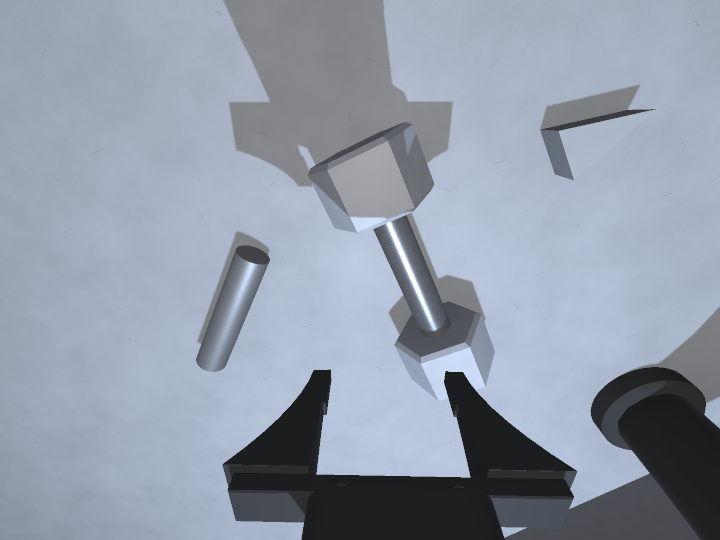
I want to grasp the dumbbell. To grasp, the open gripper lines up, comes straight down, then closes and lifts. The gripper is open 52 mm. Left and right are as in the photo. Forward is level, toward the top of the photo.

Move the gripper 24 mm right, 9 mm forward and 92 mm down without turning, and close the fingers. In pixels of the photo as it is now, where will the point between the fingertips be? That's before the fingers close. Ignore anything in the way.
[415, 272]

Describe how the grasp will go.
It slips out of the fingers as they lift.
